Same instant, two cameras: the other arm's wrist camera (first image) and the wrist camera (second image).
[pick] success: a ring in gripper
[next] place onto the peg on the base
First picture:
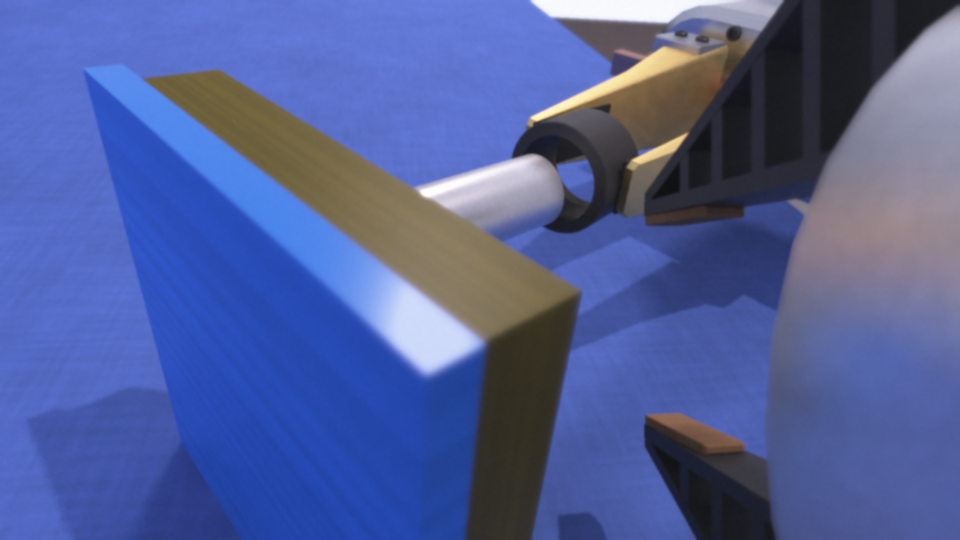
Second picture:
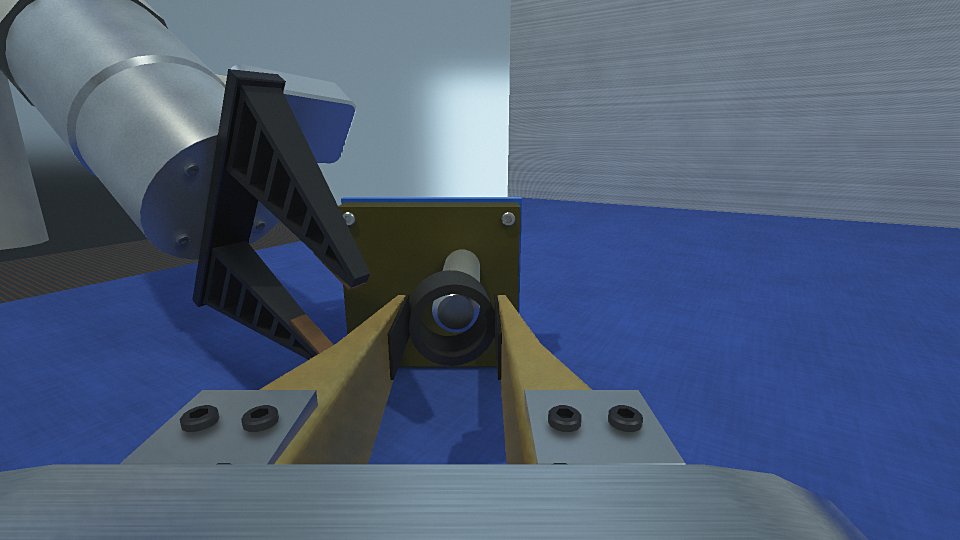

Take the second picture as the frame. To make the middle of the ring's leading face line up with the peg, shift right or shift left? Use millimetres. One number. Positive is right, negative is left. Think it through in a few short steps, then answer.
Leading end at [449, 307], peg at [455, 312]
Gap along the axis ≈ 2.0 mm
Pushed straight on, it lands at [450, 305]
Its miss has a component of 6.6 px left
Scale that way ≈ 2.91 px/mm
Offset = 6.6 / 2.91 = 2.3 mm
Answer: 2.3

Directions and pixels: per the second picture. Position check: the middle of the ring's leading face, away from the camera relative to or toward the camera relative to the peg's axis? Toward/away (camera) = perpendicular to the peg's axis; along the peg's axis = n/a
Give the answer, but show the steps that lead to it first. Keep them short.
The second picture: leading end at [449, 307], peg at [455, 312]
The first picture: leading end at [555, 179], peg at [542, 187]
Let g be the gap along the axis, d the offset away from the second picture's camera, and s the offset to the right in the second picture
s ≈ -2.3 mm
In the second picture it looks -1.2 mm out along the axis: 0.37 g + 0.93 d + 0.02 s = -1.2
In the first picture it looks 3.4 mm out along the axis: 0.71 g - 0.3 d - 0.63 s = 3.4
Solving: g = 1.9 mm, d = -2.0 mm
Answer: toward

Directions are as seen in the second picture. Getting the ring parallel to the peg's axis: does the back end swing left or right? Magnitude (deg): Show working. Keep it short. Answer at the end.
Leading end at [449, 307]
10 mm back along its center line: [452, 319]
If it were straight, that would be at [447, 319]
The difference has a component of 4.3 px right
At about 3.16 px/mm, that's 4.3 / 3.16 = 1.4 mm
Its back end leans asin(1.4 / 10) = 8° that way, so its leading end points left
Answer: left, 8°
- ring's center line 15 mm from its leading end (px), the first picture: [589, 163]
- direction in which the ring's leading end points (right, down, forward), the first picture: [-0.64, 0.36, -0.67]
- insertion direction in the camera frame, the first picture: [-0.74, 0.31, -0.59]
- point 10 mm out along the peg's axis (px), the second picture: [454, 323]
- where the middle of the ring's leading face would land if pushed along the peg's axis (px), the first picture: [549, 181]

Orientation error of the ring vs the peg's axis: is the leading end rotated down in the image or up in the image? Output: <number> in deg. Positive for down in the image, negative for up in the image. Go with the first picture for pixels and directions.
4

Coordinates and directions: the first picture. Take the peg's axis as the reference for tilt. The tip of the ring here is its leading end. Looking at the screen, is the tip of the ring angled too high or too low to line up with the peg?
Too low
